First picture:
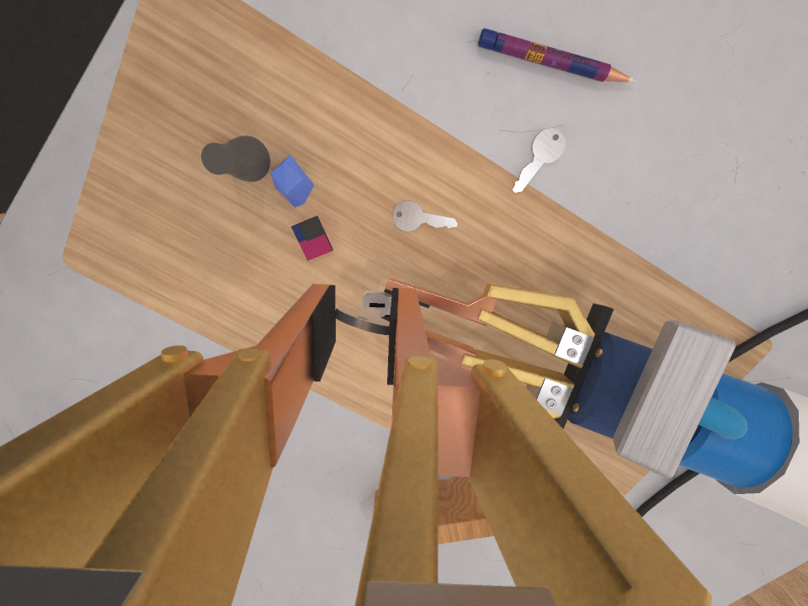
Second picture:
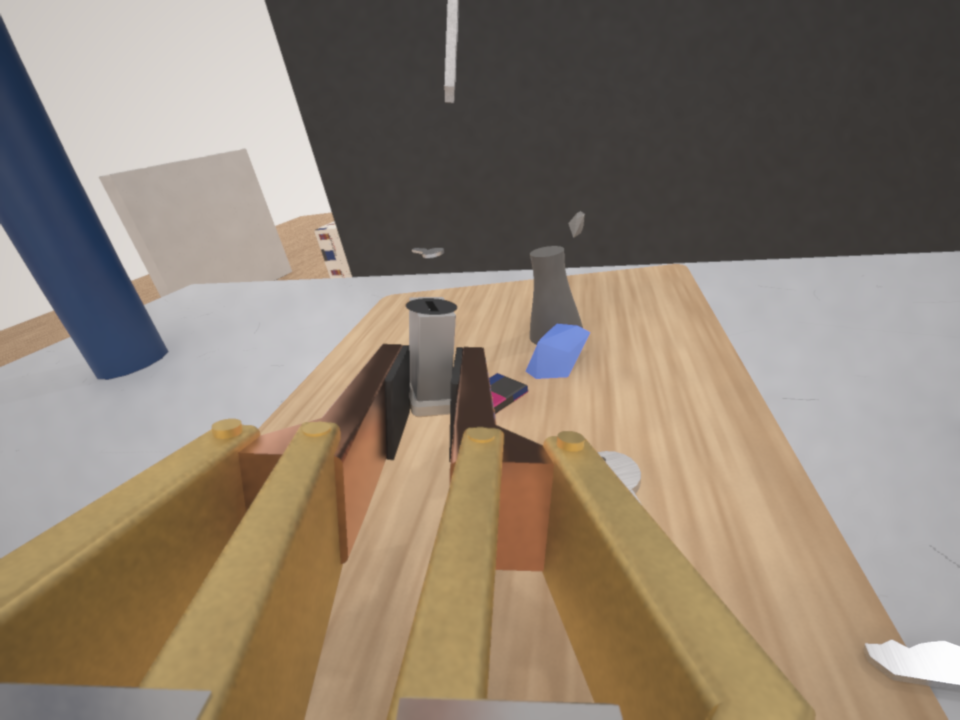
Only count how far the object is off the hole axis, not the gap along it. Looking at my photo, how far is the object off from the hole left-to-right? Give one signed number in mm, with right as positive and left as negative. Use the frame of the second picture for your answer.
+3 mm
